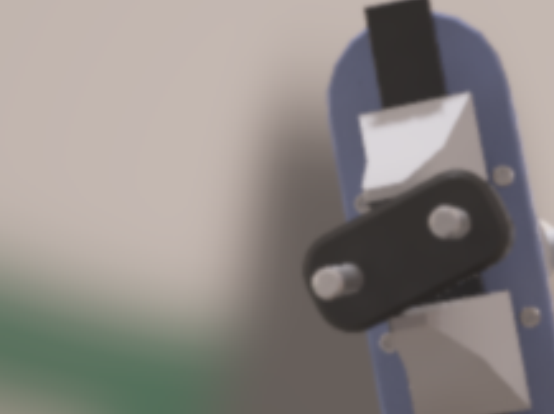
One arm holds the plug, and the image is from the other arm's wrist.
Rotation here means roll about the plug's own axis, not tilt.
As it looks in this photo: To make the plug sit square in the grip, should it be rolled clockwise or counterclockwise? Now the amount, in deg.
clockwise, 16.6 degrees
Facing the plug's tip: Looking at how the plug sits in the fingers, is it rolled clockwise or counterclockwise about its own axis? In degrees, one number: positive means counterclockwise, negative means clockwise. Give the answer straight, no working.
+16.6
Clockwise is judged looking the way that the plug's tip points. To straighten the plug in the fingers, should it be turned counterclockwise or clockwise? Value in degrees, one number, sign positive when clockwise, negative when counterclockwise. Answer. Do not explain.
-16.6
